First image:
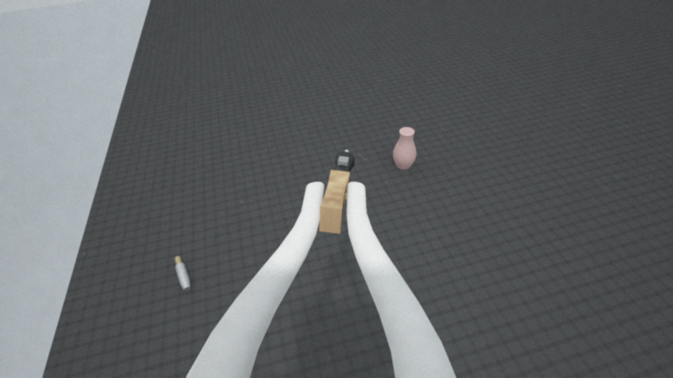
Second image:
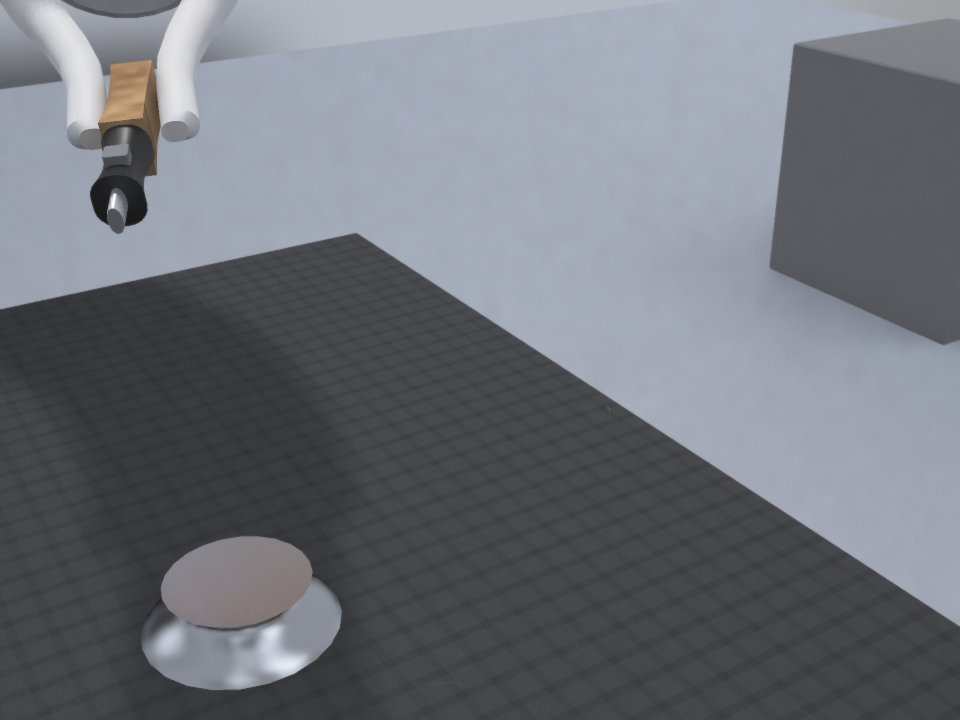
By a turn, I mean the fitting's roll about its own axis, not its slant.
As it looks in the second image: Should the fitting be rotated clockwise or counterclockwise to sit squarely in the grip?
clockwise

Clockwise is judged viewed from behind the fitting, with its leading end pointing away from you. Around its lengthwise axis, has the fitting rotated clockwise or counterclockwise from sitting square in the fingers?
clockwise

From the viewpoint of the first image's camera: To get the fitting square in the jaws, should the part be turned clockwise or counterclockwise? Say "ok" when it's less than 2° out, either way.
counterclockwise
